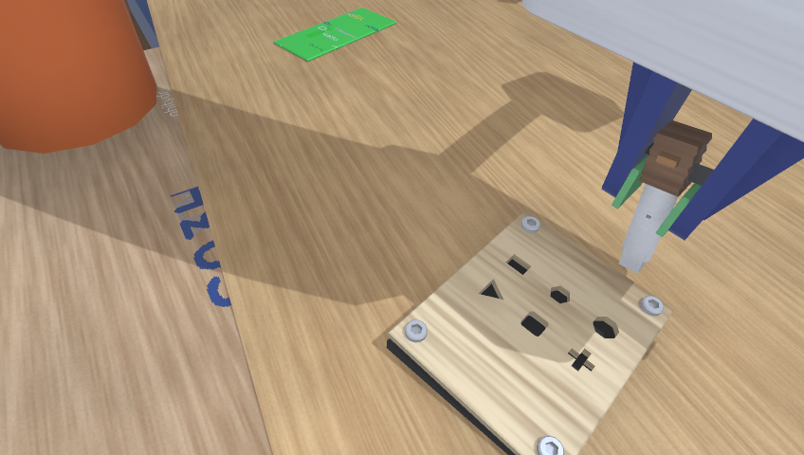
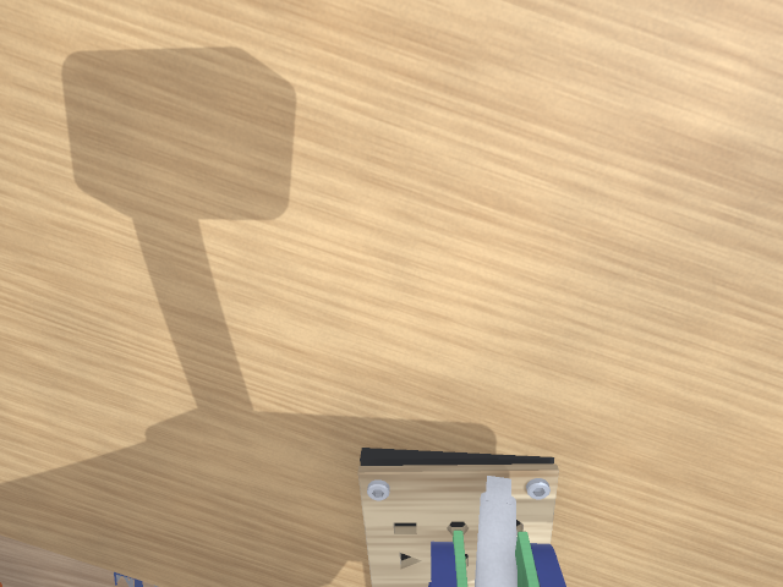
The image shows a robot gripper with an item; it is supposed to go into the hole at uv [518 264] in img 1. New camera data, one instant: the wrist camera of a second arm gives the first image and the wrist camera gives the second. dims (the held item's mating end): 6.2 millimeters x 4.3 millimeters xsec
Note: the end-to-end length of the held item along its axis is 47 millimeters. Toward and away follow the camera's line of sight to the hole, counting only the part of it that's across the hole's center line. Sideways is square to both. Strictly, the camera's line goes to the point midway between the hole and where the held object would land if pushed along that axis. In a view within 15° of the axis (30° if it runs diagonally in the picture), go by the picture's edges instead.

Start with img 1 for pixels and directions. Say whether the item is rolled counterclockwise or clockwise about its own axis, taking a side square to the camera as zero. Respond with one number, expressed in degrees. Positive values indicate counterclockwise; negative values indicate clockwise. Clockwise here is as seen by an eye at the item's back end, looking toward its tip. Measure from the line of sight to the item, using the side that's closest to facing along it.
-12

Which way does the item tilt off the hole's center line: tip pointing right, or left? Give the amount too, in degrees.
10° right

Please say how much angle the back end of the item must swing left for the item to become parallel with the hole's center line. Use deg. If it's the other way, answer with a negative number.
-10

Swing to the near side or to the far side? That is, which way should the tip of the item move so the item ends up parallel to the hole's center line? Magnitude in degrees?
2° to the far side

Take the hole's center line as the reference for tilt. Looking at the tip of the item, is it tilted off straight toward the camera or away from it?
Toward
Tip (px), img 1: (631, 265)
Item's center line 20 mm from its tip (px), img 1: (650, 217)
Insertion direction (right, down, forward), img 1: [-0.07, 0.65, 0.76]
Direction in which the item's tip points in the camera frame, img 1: [0.05, 0.74, 0.67]
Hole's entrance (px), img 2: (405, 528)
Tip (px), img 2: (498, 482)
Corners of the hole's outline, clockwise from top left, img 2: (393, 522), (416, 522), (416, 534), (394, 534)
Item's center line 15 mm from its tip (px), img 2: (497, 533)
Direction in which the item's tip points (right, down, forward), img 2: [0.21, -0.39, 0.90]
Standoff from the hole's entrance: 4 mm
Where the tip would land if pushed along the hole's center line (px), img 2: (496, 470)
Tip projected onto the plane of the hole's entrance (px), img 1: (625, 272)
